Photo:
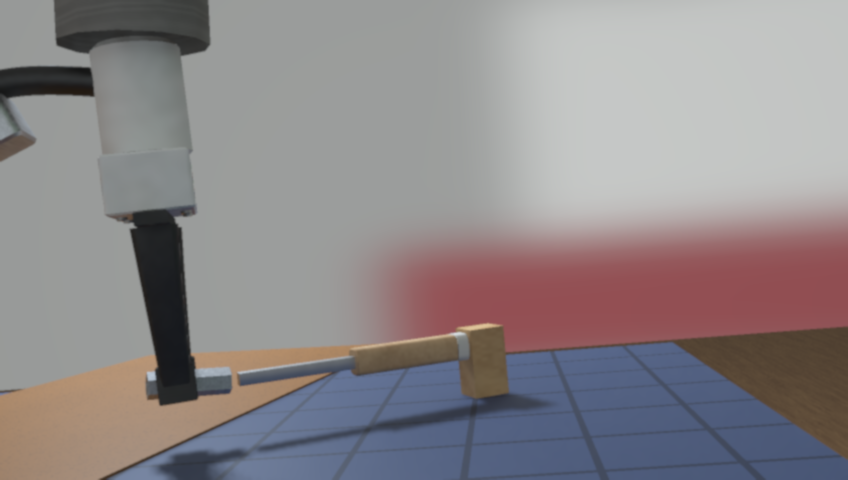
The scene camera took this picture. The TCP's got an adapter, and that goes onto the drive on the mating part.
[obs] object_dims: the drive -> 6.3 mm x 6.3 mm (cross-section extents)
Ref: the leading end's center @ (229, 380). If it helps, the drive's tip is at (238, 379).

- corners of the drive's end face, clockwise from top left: (236, 372), (239, 373), (240, 386), (237, 384)

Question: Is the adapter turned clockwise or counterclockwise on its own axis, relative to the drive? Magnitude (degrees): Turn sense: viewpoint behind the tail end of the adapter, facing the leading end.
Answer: counterclockwise, 30 degrees

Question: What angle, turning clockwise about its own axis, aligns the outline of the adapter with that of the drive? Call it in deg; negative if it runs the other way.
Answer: 30
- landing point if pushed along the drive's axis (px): (238, 379)
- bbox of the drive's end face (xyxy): [236, 372, 240, 386]

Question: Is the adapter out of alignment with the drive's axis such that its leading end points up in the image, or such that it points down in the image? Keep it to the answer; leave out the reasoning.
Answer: down

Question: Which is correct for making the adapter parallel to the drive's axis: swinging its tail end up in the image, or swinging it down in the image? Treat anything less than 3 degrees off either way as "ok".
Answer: down
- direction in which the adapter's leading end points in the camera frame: [0.91, 0.00, 0.41]
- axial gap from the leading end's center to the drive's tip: 4.2 mm

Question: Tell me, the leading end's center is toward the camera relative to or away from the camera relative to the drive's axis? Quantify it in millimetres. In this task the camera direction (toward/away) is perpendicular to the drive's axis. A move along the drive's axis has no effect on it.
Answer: Can't tell exactly from this view: somewhere between 3.0 mm toward and 9.0 mm away. I'd look again from closer, or from another side.
